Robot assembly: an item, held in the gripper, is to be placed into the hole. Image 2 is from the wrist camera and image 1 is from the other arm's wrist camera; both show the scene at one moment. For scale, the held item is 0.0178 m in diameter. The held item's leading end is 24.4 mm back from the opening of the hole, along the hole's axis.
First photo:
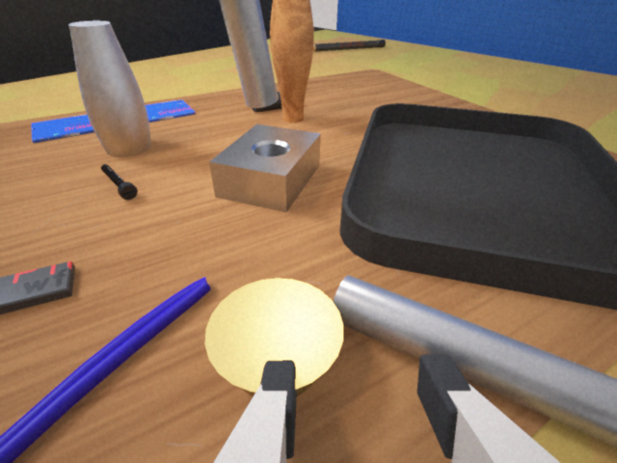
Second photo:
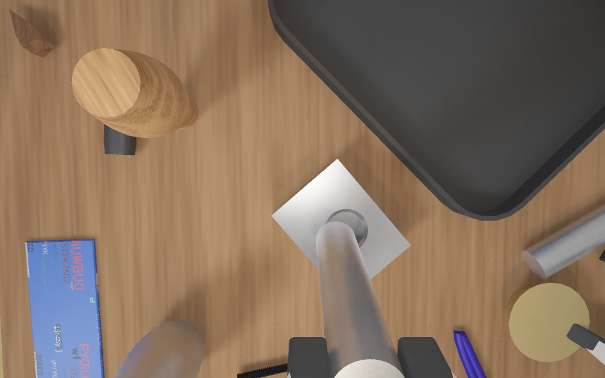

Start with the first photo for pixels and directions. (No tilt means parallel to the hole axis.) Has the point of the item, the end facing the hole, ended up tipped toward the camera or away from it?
Away from it

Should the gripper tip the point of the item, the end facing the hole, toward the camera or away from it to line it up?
Toward the camera

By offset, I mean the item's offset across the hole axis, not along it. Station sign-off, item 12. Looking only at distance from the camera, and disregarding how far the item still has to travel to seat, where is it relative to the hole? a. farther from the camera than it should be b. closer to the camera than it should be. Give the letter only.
a

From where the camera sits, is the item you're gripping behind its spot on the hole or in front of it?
Behind

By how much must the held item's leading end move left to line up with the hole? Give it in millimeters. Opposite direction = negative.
-3

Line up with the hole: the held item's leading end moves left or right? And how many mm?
3 mm right

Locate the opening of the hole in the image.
(270, 148)

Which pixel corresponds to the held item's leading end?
(262, 101)

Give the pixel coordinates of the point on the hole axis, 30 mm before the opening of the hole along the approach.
(267, 94)

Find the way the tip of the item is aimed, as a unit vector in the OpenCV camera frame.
[0.14, 0.74, 0.66]

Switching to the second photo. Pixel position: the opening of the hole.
(346, 230)

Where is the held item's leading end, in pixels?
(335, 240)

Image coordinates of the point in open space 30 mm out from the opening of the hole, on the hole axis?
(354, 242)

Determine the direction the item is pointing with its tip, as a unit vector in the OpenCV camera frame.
[0.00, -0.23, 0.97]

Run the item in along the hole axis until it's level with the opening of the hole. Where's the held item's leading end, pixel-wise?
(331, 231)

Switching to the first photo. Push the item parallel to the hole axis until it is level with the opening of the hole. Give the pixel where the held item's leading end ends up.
(264, 143)

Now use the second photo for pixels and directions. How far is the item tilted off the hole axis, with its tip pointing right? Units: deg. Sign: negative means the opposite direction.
0.8

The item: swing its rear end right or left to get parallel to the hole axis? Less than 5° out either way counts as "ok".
ok
